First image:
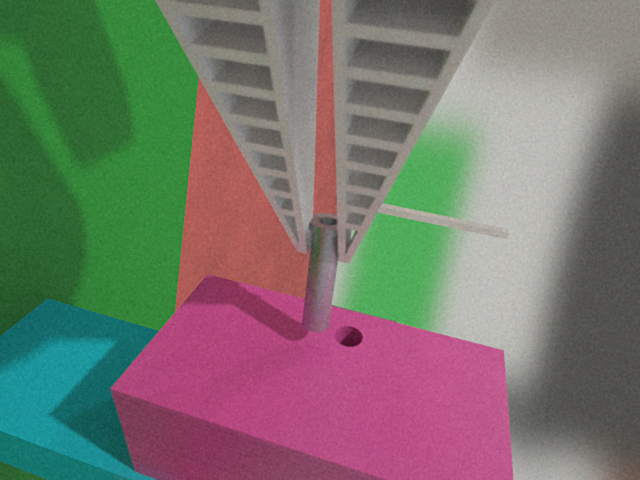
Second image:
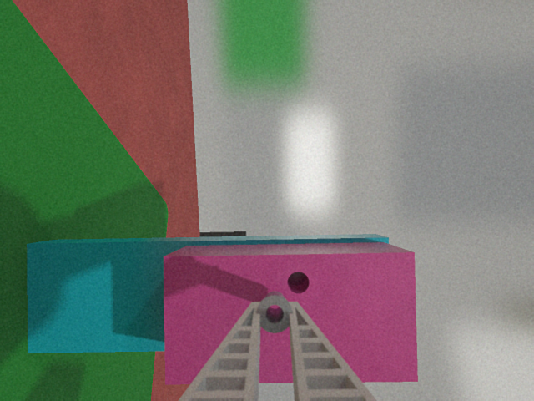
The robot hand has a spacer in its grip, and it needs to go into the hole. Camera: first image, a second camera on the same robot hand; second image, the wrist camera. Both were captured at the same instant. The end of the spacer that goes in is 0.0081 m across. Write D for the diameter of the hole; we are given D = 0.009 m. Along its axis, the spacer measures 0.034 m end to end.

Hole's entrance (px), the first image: (348, 336)
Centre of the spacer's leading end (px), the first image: (315, 324)
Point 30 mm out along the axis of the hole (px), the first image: (360, 260)
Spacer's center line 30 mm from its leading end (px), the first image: (327, 234)
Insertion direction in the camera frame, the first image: [-0.07, 0.83, 0.56]
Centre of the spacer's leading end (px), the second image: (274, 301)
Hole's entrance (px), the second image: (298, 282)
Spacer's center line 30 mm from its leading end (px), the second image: (274, 312)
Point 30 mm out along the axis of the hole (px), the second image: (304, 301)
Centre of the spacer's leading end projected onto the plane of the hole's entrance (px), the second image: (274, 297)
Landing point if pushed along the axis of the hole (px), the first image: (313, 340)
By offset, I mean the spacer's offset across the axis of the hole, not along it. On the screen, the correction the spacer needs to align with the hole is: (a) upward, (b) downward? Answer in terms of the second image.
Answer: (a) upward
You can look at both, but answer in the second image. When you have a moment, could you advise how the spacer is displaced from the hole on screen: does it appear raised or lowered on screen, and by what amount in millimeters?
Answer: Lowered, 6 mm
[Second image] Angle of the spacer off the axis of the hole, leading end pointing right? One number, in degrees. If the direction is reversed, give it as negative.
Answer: 0
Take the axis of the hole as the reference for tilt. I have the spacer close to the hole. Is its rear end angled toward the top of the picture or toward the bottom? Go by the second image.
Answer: Top
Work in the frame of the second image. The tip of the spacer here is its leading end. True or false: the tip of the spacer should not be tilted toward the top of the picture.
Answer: False
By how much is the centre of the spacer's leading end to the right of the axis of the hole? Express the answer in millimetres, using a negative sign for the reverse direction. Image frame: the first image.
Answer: -11
